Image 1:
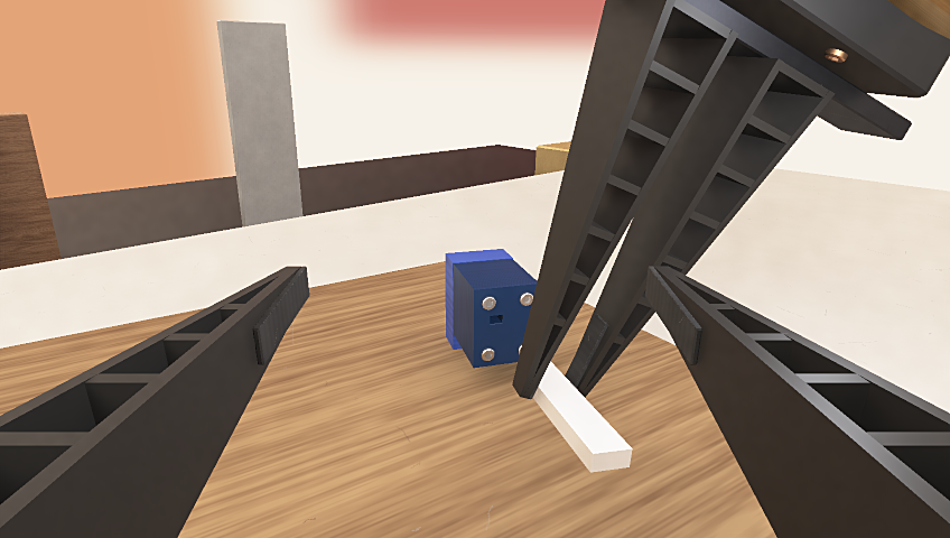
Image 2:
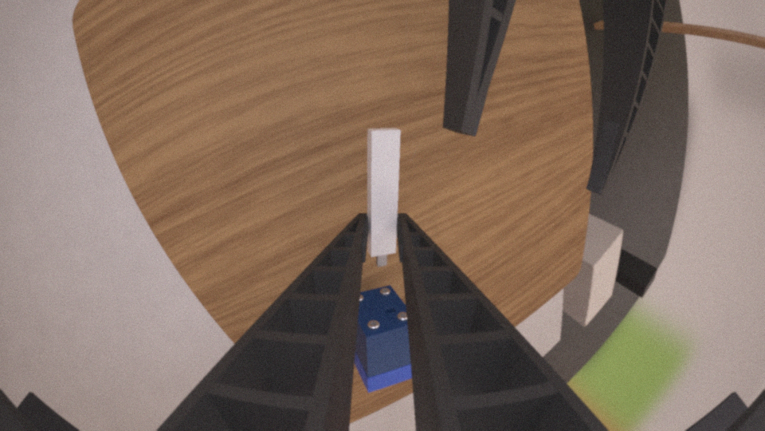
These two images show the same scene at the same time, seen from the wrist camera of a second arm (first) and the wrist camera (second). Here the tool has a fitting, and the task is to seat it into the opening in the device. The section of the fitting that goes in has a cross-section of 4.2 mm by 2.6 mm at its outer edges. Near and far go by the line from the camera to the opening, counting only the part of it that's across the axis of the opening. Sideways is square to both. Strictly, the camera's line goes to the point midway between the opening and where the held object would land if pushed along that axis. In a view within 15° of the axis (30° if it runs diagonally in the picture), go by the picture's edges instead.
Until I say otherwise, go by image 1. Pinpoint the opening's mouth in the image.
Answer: [496, 319]
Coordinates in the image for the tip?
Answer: [525, 359]
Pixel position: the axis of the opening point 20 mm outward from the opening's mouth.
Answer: [514, 342]
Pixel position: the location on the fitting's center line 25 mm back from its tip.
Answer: [555, 394]
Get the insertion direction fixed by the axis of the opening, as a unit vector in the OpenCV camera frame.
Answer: [-0.28, -0.32, 0.90]
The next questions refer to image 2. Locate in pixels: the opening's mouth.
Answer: [390, 310]
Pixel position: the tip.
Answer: [381, 264]
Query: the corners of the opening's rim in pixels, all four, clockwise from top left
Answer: [384, 309], [393, 307], [395, 311], [386, 313]
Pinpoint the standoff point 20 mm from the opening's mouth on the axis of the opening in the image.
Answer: [391, 276]
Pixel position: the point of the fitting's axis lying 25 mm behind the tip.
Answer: [382, 214]
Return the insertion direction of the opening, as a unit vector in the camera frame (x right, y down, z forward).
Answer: [-0.01, 0.92, 0.39]
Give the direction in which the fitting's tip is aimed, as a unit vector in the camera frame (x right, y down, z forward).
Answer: [-0.02, 0.91, 0.42]
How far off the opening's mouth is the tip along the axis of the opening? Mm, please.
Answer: 24.5 mm
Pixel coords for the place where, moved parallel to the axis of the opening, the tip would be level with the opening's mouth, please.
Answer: [381, 306]
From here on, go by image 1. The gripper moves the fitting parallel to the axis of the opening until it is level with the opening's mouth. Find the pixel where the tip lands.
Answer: [502, 330]
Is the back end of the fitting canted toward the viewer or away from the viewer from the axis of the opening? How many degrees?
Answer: 2 degrees toward
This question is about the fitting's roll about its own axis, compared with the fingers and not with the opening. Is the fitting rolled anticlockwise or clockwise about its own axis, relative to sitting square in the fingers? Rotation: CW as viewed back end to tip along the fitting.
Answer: Anticlockwise
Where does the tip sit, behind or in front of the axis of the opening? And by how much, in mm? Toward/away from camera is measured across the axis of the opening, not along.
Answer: 5.4 mm behind
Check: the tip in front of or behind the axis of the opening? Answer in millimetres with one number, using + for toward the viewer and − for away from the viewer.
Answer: -5.4
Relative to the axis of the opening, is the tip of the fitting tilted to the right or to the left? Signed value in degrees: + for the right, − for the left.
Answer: -1
